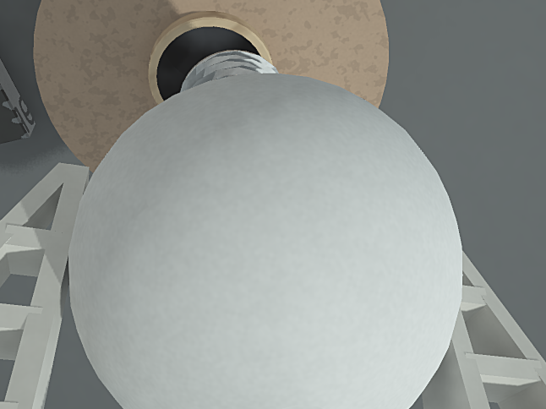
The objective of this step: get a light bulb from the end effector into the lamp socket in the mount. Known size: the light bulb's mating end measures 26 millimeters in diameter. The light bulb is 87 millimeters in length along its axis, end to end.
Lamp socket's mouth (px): (211, 79)
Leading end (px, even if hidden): (233, 100)
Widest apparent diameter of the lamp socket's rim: 109 px
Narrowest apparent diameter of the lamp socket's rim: 100 px
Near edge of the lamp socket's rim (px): (207, 26)
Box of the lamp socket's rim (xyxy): [156, 26, 265, 126]
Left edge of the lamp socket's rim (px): (157, 82)
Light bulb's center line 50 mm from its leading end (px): (257, 228)
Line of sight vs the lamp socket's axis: 26.1 degrees
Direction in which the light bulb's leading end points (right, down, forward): [-0.12, -0.57, 0.81]
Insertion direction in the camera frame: [-0.08, -0.62, 0.78]
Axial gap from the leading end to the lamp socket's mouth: 12.1 mm
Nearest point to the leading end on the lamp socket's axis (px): (212, 102)
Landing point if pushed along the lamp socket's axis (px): (230, 77)

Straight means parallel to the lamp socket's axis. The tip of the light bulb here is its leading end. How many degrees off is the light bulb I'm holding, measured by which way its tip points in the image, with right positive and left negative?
-2.2°

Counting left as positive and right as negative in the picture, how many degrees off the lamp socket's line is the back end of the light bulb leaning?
-2.2°

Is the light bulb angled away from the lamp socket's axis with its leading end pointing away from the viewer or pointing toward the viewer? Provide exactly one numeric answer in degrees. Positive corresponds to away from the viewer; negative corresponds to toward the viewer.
3.5

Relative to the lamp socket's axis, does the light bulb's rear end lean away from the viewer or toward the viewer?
Toward
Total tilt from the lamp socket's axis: 4.2 degrees
